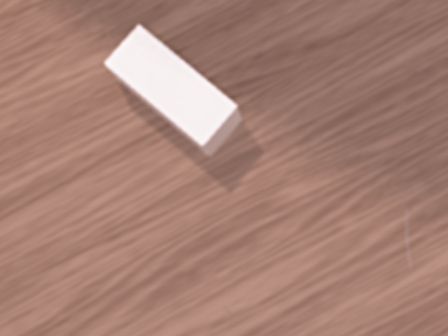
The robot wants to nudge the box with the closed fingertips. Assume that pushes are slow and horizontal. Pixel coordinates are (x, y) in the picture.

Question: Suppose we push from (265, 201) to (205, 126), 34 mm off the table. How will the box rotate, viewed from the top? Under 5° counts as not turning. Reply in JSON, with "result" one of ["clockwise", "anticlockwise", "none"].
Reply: {"result": "none"}
